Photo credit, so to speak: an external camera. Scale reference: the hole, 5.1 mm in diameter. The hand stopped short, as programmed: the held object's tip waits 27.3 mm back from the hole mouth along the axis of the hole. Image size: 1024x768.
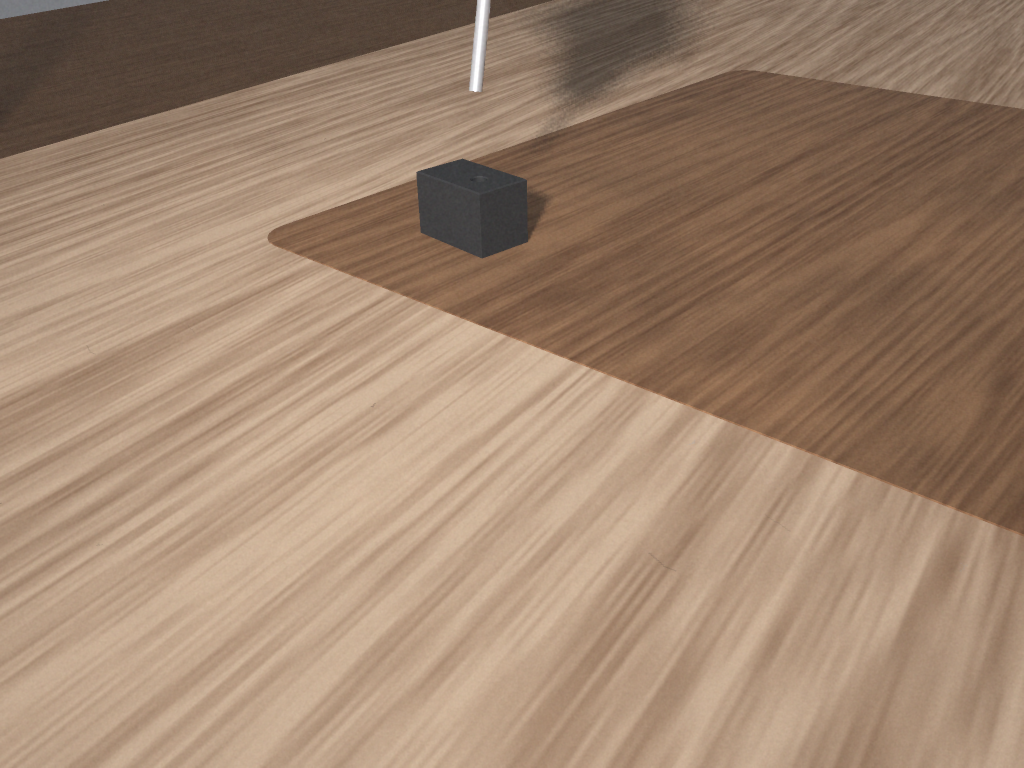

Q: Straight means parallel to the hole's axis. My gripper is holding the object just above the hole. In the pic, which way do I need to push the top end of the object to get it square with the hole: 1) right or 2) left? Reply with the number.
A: 2
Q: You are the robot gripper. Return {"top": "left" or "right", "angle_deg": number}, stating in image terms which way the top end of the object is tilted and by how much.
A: {"top": "right", "angle_deg": 8}
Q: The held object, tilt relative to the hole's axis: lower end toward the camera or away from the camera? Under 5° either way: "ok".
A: toward
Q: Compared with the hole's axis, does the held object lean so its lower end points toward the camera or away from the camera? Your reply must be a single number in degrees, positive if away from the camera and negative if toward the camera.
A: -14
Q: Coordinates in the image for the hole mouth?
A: (479, 178)
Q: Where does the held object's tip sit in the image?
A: (475, 91)
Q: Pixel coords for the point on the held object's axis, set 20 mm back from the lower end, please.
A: (482, 21)
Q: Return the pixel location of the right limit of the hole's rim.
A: (487, 178)
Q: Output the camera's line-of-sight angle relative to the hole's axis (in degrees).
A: 72°
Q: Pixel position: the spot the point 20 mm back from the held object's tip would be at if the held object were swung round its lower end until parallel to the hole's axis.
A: (472, 22)
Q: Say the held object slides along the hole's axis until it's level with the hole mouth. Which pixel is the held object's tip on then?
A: (479, 179)
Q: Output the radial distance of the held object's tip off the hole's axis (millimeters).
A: 0.1 mm
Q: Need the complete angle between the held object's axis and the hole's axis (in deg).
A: 16°
